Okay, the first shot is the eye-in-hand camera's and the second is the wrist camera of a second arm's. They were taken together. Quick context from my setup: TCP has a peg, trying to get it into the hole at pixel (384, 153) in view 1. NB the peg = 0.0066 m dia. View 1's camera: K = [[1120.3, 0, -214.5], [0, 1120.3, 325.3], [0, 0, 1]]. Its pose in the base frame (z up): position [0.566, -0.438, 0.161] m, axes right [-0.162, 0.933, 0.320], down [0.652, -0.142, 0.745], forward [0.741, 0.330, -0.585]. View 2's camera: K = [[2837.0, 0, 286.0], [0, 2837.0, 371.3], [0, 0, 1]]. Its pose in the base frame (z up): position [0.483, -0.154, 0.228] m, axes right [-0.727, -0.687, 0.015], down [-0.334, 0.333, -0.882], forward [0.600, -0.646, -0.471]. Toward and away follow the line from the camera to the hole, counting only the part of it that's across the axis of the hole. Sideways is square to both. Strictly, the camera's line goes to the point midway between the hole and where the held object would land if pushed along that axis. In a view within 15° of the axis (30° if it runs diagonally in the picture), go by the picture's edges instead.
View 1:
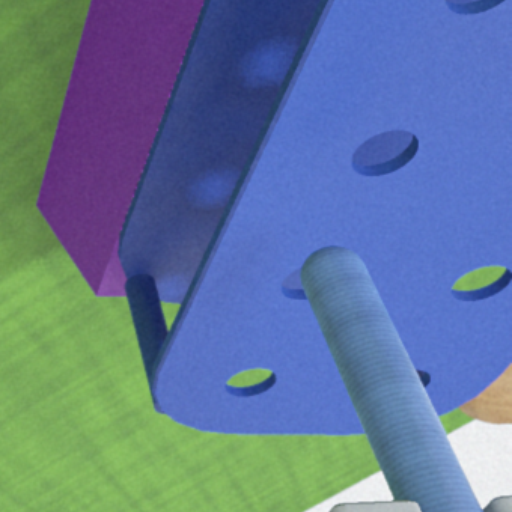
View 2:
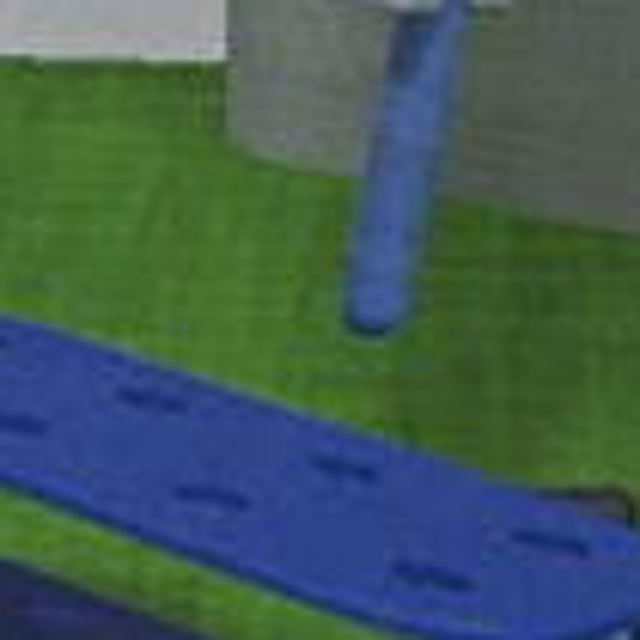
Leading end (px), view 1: (322, 253)
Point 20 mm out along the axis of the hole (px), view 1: (449, 286)
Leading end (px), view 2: (367, 336)
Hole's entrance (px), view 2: (344, 468)
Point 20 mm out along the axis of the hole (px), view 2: (386, 264)
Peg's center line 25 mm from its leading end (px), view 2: (415, 85)
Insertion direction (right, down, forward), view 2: [-0.20, 0.96, 0.21]
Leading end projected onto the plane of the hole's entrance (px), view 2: (344, 444)
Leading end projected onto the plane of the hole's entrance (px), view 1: (295, 184)
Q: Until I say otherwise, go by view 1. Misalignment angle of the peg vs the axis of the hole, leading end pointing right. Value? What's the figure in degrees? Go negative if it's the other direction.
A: -1.9
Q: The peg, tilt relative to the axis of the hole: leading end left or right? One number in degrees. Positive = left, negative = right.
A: 1.9
